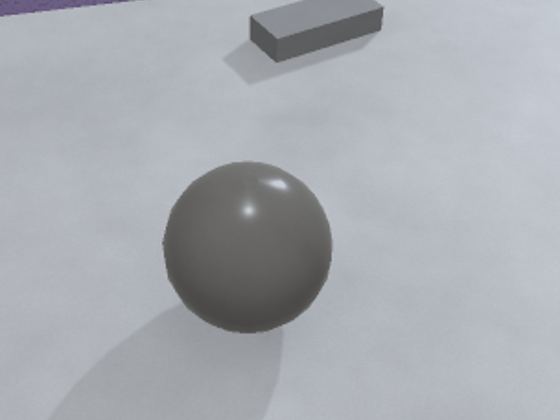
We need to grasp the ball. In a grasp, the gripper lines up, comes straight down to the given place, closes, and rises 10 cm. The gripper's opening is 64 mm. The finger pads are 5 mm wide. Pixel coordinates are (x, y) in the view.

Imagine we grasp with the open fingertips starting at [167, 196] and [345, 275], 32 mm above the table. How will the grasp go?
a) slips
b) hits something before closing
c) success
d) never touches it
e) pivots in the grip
c
